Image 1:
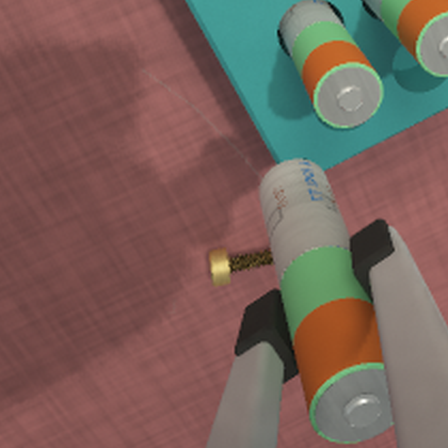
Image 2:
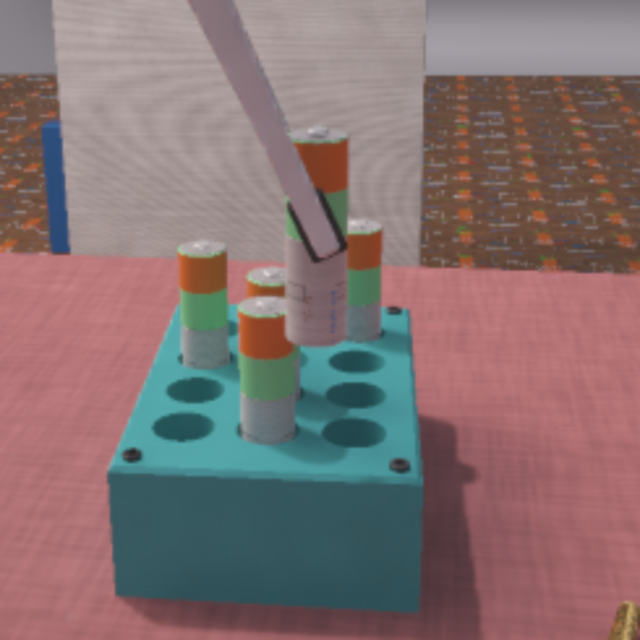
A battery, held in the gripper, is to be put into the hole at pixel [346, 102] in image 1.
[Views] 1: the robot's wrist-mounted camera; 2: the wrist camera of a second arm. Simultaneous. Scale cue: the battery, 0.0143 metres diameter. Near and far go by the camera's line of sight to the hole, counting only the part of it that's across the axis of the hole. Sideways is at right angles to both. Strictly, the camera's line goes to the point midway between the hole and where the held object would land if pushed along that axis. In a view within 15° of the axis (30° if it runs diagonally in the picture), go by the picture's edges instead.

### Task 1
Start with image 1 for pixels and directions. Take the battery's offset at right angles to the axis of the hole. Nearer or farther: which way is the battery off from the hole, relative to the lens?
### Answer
Nearer
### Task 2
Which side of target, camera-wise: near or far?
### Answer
Near.
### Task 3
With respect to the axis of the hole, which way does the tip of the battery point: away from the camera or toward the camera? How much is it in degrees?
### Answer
0 degrees
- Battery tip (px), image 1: (293, 188)
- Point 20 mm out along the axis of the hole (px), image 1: (368, 142)
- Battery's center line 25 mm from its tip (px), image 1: (320, 275)
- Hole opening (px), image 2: (354, 432)
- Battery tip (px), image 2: (316, 336)
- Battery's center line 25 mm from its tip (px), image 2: (316, 238)
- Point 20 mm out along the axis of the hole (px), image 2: (354, 363)
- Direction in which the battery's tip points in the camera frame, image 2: [0.03, 0.95, 0.32]
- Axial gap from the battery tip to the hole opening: 34.9 mm
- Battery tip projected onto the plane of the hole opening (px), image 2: (316, 465)
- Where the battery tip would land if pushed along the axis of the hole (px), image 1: (267, 107)
